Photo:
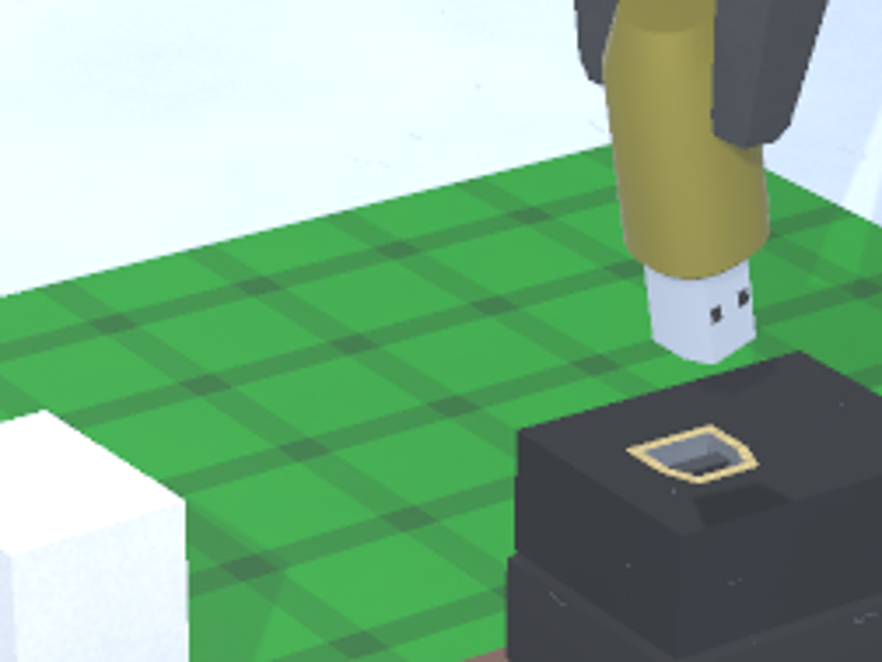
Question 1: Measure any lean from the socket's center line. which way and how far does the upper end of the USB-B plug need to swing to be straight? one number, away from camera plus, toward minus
+14°
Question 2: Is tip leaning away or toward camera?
away
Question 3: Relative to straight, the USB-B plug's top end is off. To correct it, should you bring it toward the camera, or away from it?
away
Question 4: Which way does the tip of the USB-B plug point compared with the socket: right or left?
Right
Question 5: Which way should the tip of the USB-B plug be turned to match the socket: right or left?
Left
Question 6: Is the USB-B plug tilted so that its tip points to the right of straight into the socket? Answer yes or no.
yes
